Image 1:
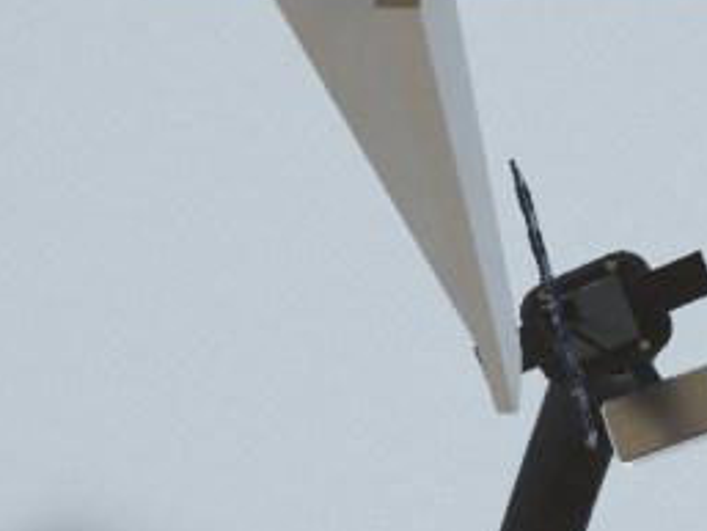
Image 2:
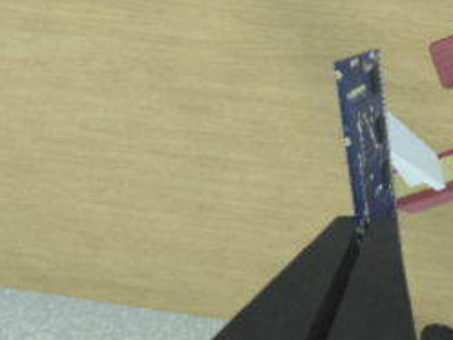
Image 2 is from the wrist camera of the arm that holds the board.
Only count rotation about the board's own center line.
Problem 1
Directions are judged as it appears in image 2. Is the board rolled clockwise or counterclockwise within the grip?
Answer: Counterclockwise
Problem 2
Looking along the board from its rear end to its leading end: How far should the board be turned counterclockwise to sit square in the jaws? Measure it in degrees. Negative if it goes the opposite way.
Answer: -7
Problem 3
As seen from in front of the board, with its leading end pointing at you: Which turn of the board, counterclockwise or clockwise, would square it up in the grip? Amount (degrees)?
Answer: Counterclockwise, 7°
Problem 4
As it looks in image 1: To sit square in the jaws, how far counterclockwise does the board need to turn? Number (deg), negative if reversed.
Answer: 7
